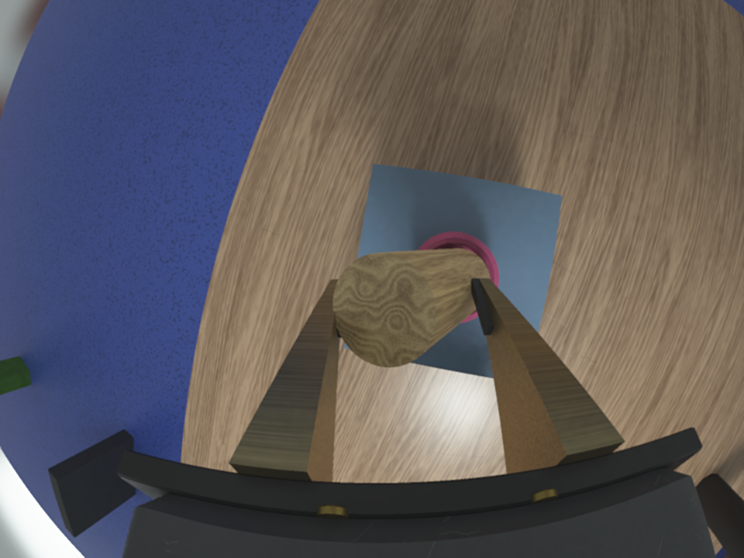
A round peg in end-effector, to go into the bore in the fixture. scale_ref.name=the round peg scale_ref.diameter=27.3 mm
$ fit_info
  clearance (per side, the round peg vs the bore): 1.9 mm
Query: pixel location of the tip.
[457, 281]
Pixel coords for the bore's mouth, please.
[454, 278]
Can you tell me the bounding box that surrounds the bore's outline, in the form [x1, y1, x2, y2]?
[418, 242, 489, 314]
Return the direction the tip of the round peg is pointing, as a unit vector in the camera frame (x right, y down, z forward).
[0.48, -0.10, 0.87]
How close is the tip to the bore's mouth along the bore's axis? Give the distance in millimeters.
Can't tell exactly when looking along the axis: about 0 to 16 mm. A look from the side would settle it.
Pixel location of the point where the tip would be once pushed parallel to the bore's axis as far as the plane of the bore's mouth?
[457, 280]
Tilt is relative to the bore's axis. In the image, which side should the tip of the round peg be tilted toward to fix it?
Left
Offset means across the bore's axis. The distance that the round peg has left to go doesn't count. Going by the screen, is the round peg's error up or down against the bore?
The error is down on the screen.
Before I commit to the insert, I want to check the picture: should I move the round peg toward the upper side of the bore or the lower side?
Move it toward the upper side in the picture.
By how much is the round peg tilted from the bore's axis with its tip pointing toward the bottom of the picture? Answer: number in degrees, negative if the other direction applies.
-2
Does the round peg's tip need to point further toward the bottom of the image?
Yes
